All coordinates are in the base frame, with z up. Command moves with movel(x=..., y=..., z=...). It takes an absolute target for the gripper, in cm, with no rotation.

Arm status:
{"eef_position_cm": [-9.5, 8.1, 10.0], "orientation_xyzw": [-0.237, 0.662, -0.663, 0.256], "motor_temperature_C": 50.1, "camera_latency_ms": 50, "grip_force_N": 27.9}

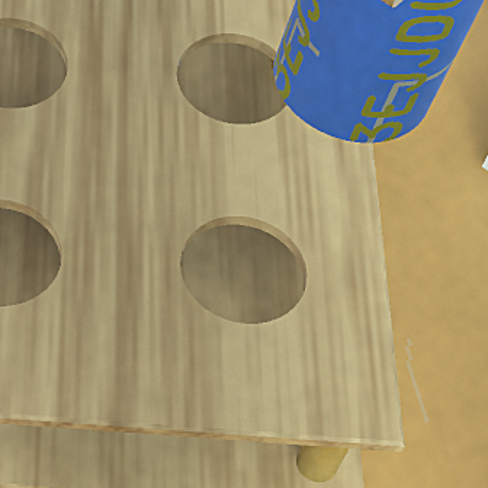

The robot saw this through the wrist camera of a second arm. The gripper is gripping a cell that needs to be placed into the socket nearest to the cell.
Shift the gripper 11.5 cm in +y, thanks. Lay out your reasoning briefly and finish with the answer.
Now at [-9.5, 8.1, 10.0]
Move by [0.0, 11.5, 0.0]
x: -9.5 + 0.0 = -9.5
y: 8.1 + 11.5 = 19.6
z: 10.0 + 0.0 = 10.0
Answer: movel(x=-9.5, y=19.6, z=10.0)
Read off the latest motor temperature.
50.1 C
